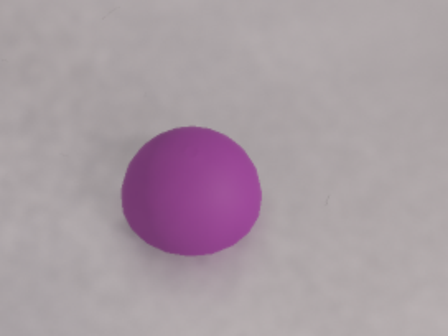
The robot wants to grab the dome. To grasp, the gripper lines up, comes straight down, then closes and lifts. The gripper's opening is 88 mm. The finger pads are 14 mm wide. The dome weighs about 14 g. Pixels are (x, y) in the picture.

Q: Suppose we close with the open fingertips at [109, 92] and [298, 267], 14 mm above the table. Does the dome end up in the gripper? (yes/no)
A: no
